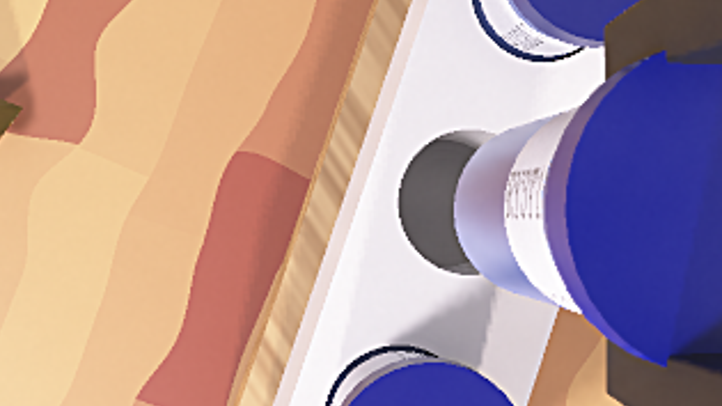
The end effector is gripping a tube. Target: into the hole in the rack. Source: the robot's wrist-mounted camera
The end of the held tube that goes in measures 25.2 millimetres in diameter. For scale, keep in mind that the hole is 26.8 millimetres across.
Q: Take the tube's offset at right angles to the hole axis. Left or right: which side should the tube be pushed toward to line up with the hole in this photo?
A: left

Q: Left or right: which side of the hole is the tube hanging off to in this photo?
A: right

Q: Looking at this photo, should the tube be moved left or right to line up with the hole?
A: It should be moved left.

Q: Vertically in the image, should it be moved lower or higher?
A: Higher

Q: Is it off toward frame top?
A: No
